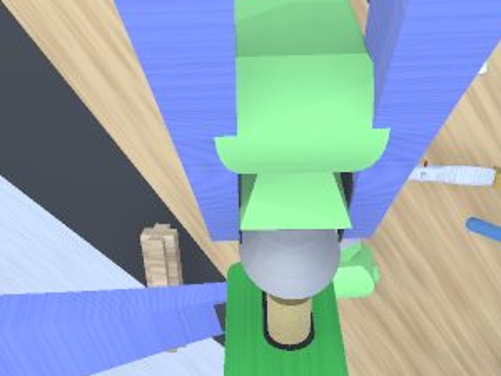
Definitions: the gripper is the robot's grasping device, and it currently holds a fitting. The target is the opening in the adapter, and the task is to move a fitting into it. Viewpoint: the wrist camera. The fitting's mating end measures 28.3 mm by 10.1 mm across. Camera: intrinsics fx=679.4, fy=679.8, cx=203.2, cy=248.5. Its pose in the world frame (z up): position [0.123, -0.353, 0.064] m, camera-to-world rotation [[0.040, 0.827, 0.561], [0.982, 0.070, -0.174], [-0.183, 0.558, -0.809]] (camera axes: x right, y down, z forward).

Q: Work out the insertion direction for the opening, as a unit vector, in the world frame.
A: [1.00, 0.00, -0.04]

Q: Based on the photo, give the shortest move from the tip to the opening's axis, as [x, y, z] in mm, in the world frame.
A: [0.0, 0.0, 0.0]

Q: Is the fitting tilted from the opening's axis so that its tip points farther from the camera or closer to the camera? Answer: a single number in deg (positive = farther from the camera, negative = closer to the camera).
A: 0

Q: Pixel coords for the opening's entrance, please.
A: (287, 307)

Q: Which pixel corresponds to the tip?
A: (286, 307)

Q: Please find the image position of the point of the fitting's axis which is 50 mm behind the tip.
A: (292, 126)

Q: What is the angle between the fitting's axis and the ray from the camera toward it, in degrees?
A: 49°

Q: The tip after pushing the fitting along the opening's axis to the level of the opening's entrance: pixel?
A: (286, 307)

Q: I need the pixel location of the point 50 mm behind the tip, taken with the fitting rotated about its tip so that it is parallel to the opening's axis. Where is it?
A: (293, 126)
